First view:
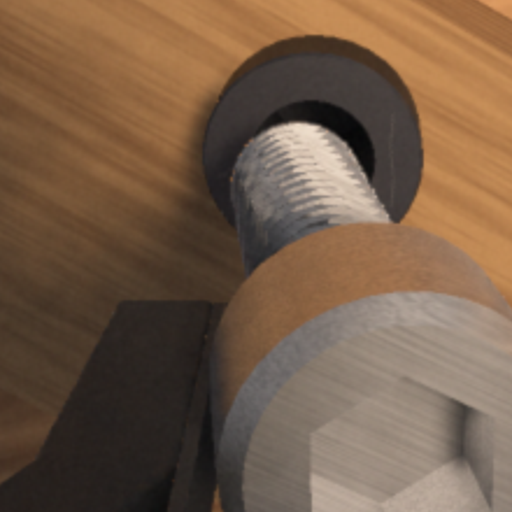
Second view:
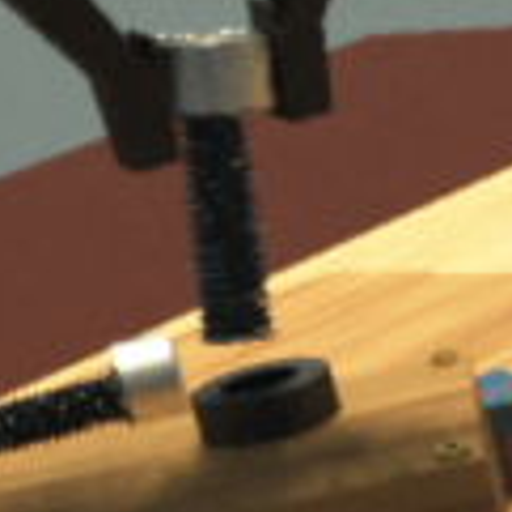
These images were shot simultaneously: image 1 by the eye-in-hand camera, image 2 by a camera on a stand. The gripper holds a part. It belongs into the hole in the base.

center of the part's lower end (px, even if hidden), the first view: (294, 181)
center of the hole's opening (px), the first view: (312, 160)
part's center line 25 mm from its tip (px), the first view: (325, 264)
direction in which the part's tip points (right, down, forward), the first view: [-0.14, -0.20, 0.97]
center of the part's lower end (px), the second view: (238, 340)
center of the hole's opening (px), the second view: (259, 379)
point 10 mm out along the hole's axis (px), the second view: (245, 332)
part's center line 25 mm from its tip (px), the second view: (223, 214)
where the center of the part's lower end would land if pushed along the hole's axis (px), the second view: (250, 382)
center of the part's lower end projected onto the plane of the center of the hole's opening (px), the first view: (299, 156)

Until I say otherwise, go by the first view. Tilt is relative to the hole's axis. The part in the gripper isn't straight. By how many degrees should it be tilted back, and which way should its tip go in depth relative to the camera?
4°, tip toward the camera

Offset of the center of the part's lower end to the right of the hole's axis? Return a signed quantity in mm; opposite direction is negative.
-1.7

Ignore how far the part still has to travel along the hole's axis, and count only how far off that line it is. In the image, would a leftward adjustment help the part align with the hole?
No

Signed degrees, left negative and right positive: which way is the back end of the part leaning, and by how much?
+10°

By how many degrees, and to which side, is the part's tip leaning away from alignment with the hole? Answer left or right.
10 degrees, left

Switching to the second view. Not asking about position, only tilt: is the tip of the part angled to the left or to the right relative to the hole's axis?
left

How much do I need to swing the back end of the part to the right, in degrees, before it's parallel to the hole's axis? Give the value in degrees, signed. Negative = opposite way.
-9

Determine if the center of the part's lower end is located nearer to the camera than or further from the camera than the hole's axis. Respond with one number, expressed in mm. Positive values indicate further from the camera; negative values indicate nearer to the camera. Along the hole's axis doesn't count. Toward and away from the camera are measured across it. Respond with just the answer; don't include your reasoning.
-0.2
